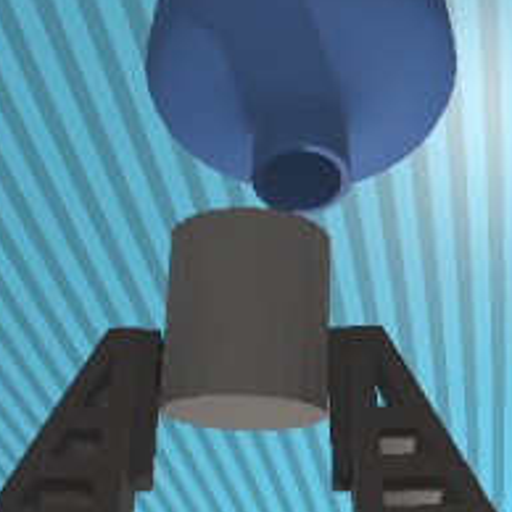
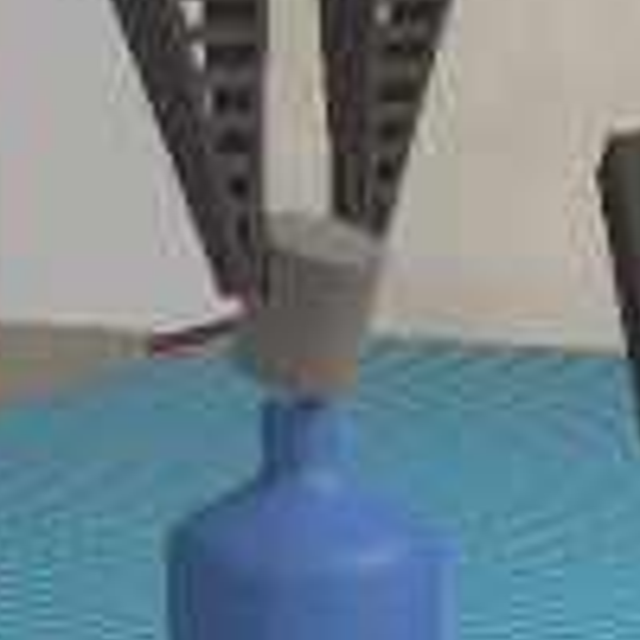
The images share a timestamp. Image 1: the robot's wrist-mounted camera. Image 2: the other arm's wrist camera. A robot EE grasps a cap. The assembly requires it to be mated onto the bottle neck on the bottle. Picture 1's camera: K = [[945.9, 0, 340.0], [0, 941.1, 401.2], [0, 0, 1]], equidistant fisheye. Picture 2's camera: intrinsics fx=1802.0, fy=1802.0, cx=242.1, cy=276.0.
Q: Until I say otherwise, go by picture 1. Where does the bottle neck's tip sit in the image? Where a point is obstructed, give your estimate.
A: [301, 181]

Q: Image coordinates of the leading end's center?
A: [250, 240]

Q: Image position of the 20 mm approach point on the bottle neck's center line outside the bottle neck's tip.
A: [301, 300]

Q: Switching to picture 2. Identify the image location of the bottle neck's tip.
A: [298, 400]

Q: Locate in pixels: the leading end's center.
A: [290, 367]

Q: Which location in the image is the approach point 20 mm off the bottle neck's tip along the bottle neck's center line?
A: [295, 278]

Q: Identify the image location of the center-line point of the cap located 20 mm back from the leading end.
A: [320, 252]

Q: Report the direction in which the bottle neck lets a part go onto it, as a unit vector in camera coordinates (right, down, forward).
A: [0.03, 0.99, 0.12]

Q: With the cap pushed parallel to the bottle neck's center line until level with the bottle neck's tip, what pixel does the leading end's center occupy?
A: [291, 409]

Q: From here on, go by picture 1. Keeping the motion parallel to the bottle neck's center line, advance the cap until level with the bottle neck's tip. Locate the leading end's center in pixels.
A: [252, 203]

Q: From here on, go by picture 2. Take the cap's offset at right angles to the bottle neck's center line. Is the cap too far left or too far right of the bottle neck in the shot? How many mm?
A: Left, 1 mm

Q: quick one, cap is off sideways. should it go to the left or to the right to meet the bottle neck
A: to the right

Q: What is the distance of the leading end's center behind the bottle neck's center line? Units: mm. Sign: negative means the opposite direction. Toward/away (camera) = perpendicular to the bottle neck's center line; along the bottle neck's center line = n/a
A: -7

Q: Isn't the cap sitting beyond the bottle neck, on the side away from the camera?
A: No

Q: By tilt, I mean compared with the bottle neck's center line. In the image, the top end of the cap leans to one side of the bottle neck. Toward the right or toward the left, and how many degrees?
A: Toward the right, 15°

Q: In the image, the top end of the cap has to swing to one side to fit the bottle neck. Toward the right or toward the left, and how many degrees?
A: Toward the left, 15°

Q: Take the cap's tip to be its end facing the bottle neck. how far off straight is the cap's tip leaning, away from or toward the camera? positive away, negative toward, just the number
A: +15°

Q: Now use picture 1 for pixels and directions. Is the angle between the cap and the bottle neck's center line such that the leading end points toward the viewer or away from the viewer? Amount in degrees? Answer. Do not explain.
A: toward, 21°
